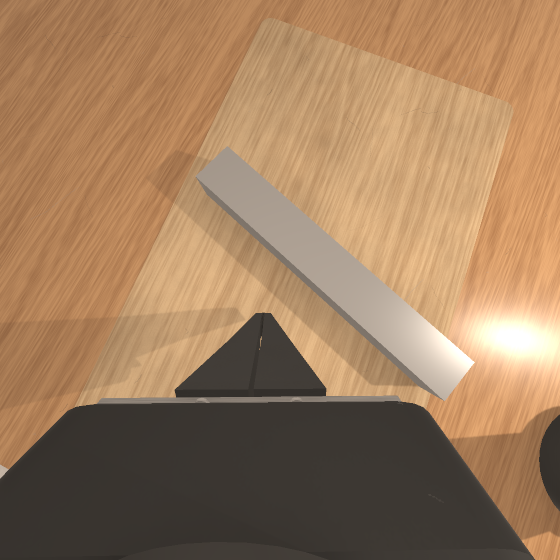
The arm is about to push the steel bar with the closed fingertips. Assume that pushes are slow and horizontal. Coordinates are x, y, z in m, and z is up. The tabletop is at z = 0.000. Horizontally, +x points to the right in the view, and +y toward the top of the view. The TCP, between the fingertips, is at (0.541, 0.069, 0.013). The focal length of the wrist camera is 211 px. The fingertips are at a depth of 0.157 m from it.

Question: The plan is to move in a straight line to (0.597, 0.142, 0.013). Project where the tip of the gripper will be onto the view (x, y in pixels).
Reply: (335, 224)

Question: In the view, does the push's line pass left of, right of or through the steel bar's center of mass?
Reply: Left of it

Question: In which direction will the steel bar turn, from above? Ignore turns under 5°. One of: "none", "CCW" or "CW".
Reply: CW

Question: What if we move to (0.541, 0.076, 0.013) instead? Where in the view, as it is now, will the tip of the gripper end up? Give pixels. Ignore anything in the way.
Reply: (263, 308)

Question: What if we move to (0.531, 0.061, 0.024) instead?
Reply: (247, 331)

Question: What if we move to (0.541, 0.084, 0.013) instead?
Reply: (263, 297)
